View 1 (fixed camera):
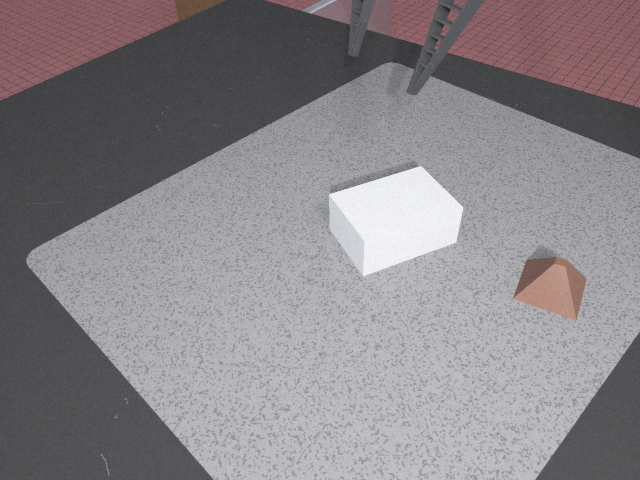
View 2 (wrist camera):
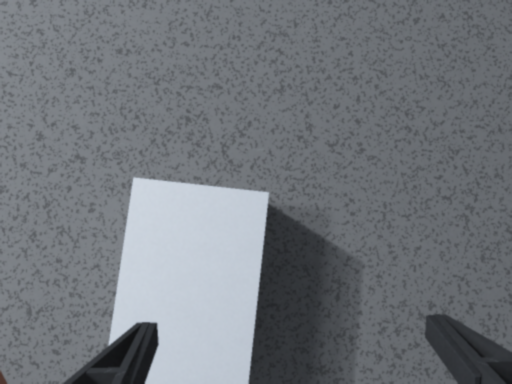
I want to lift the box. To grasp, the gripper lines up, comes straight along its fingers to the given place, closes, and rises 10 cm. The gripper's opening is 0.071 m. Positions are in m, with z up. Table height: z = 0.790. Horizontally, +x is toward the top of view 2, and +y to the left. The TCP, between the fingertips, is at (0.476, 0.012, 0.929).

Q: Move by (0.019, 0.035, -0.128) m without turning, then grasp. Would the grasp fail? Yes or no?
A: Yes

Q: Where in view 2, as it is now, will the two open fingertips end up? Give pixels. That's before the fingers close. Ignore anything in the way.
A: (141, 260) and (273, 256)
